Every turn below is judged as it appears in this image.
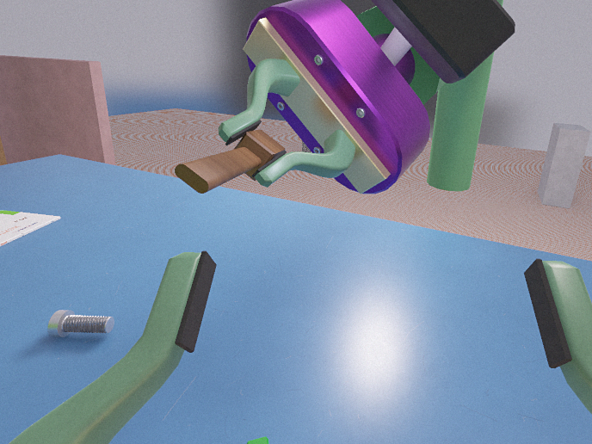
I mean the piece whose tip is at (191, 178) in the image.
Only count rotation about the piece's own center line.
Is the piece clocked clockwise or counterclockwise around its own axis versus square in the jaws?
Counterclockwise
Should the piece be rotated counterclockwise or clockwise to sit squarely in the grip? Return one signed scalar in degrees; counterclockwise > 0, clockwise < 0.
-12
